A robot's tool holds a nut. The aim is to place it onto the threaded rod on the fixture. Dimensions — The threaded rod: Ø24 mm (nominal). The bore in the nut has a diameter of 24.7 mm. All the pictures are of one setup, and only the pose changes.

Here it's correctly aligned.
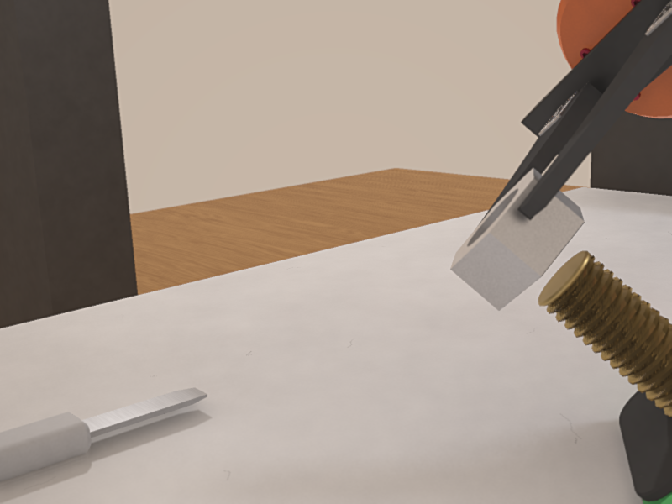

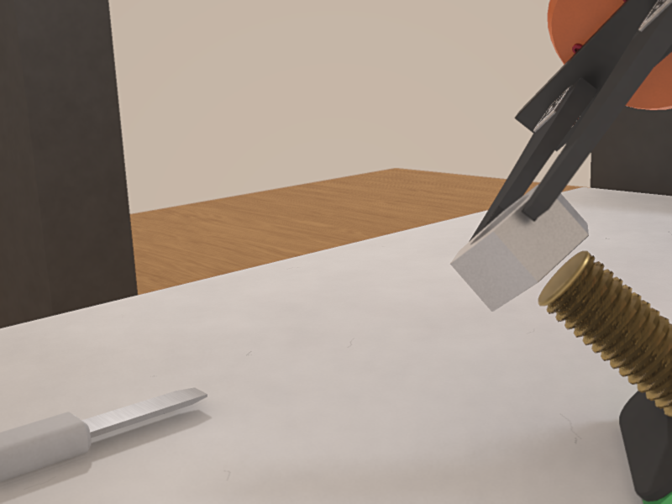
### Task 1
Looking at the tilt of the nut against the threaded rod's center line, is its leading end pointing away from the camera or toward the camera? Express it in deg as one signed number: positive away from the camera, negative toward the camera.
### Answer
-2
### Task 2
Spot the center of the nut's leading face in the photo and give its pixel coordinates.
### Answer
(541, 267)
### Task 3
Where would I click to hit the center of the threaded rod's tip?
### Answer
(561, 276)
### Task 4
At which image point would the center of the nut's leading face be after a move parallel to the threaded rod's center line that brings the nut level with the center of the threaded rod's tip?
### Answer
(556, 280)

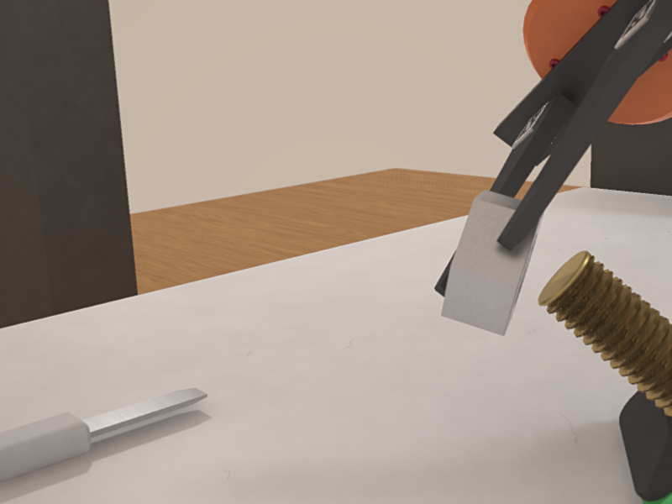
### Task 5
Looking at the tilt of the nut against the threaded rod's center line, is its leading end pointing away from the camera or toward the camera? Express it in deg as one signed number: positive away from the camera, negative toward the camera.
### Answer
-11
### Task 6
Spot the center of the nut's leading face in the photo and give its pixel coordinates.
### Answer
(525, 270)
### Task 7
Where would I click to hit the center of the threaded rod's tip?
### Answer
(561, 276)
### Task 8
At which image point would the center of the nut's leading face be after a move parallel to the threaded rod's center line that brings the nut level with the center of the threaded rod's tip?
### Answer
(552, 293)

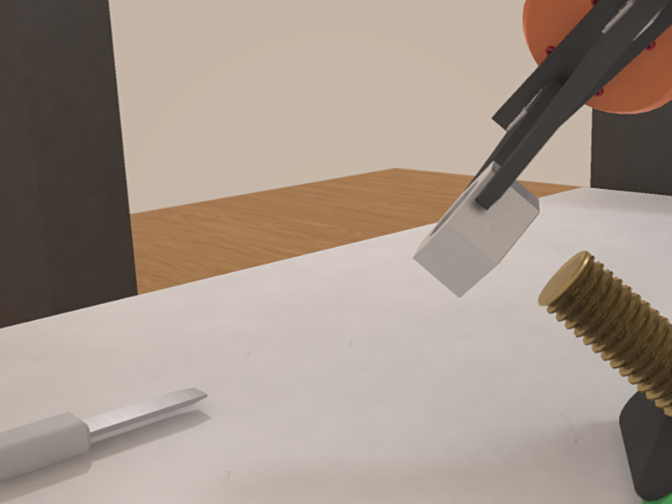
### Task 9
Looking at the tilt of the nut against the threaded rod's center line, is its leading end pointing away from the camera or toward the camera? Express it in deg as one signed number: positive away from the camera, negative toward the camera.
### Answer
0
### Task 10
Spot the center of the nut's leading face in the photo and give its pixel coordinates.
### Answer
(500, 248)
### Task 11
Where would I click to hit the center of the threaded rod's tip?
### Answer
(561, 276)
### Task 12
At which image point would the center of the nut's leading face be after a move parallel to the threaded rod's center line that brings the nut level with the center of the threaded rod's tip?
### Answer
(544, 286)

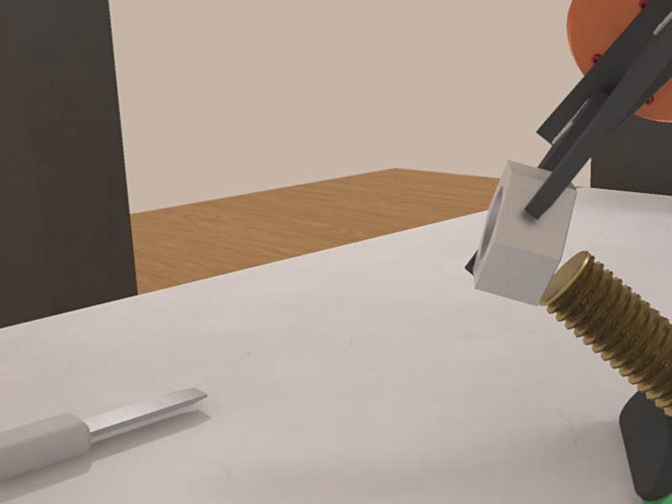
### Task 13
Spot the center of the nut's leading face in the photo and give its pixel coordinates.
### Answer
(553, 240)
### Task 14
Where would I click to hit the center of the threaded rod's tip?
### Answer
(561, 276)
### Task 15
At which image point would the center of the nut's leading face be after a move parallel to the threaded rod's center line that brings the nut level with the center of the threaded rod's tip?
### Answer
(576, 260)
